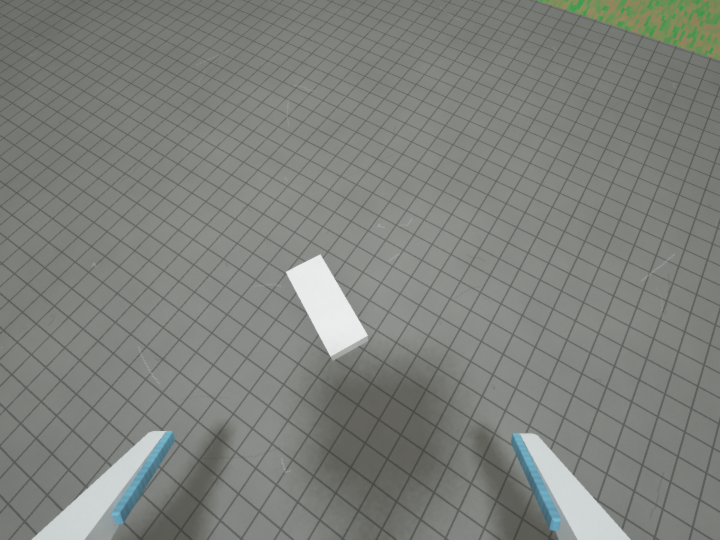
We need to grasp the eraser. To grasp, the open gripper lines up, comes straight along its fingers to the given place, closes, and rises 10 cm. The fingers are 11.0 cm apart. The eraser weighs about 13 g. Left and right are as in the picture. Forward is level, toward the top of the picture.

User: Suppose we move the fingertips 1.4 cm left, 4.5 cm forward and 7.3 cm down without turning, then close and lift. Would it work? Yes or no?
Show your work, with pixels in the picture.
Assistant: Open fingertips: (229, 348) and (426, 348)
Their height above the table: 0.9 cm
Way in: clear.
The fingers overlap it by 0.6 cm from their tips.
They meet a corner or a slope.
That's too steep for friction to hold.
Answer: No
